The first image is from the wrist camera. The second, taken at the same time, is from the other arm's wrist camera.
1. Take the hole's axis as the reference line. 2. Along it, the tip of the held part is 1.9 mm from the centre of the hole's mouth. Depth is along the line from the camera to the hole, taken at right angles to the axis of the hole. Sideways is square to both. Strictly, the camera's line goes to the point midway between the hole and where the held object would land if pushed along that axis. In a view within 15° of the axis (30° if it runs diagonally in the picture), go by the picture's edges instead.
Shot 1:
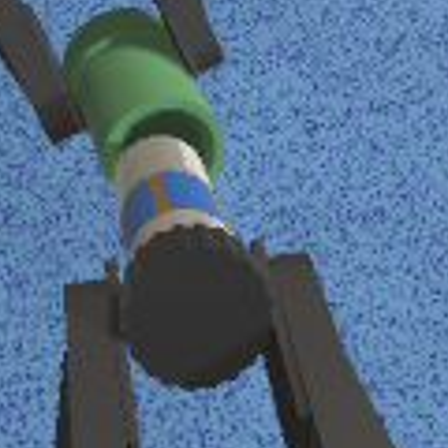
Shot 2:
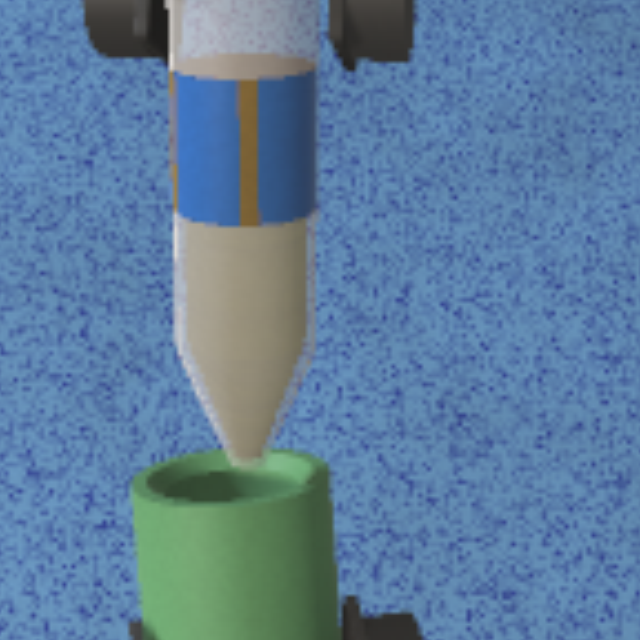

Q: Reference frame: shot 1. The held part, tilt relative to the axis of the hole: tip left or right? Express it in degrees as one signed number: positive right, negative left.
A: 3
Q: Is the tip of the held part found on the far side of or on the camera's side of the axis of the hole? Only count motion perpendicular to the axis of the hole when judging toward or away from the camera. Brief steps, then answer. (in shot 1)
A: Shot 1: tip at [151, 152], hole at [164, 155]
Shot 2: tip at [247, 461], hole at [230, 475]
Let g be the gap along the axis, d the offset away from shot 1's camera, and s the offset to the right in shot 1
s ≈ -1.5 mm
In shot 1 it looks -1.2 mm out along the axis: 0.52 g + 0.85 d + 0.01 s = -1.2
In shot 2 it looks 1.1 mm out along the axis: 0.96 g + 0.29 d - 0.02 s = 1.1
Solving: g = 1.9 mm, d = -2.5 mm
=> Camera's side
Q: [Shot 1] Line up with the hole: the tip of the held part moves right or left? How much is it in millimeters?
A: Right, 1.5 mm
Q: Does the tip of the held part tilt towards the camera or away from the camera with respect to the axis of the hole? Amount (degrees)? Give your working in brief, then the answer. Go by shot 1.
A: If it were straight, the held part would be seen about 31° from end-on
It's seen about 20° from end-on
Its tail end leans 31 - 20 = 11° towards the camera, so its tip points away from the camera
=> Away, 11 degrees
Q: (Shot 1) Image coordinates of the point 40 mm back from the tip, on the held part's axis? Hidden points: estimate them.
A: [187, 277]
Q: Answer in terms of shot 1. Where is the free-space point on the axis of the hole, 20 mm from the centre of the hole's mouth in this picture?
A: [198, 230]
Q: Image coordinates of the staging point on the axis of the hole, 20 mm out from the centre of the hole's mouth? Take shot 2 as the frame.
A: [213, 261]
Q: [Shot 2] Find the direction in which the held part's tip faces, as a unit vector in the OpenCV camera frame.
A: [0.02, 0.96, 0.28]
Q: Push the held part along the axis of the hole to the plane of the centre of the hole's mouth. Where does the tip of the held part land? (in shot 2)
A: [249, 481]
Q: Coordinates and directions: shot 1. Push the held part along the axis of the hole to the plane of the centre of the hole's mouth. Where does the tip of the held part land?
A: [148, 146]
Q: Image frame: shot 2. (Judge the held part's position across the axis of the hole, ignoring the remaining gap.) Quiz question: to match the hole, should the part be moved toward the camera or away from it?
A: Away from it
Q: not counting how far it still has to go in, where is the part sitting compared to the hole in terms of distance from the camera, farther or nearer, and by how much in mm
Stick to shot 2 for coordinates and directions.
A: nearer, 2.5 mm
